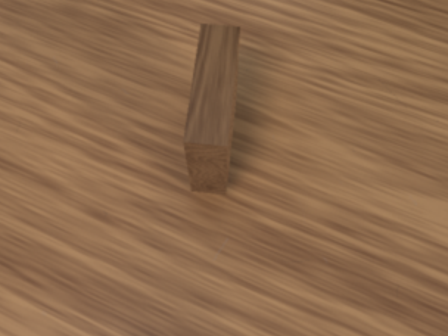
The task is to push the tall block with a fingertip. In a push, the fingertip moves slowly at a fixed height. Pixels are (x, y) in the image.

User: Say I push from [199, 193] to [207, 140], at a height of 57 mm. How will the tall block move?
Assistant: It slides along with almost no turn.
